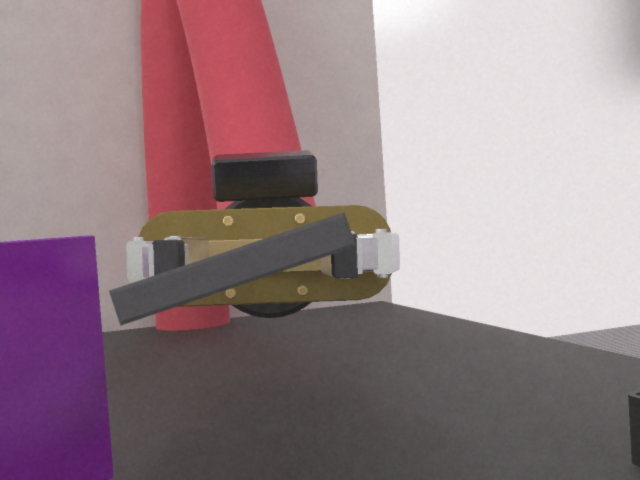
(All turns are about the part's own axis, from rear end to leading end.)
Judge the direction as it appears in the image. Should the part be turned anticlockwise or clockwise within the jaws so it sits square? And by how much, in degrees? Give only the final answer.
clockwise, 17 degrees
